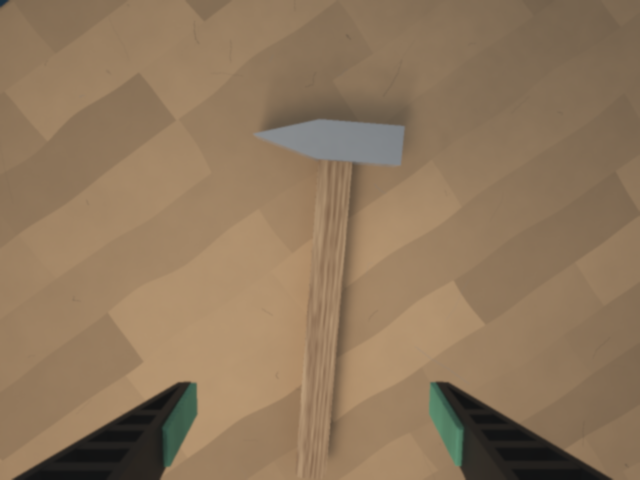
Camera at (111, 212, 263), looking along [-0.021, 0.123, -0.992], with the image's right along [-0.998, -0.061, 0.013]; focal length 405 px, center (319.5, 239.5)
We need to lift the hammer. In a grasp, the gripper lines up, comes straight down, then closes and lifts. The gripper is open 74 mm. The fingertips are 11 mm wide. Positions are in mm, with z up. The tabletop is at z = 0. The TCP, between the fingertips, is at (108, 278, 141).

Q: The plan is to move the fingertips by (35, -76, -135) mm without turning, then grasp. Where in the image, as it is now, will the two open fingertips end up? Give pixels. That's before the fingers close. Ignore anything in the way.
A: (206, 170) and (325, 170)

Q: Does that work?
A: No
